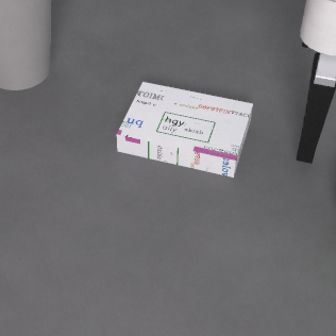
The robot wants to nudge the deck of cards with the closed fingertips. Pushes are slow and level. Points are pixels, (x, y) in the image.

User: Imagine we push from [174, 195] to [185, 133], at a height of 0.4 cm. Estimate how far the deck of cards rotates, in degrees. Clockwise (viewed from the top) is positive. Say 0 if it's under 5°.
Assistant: 0
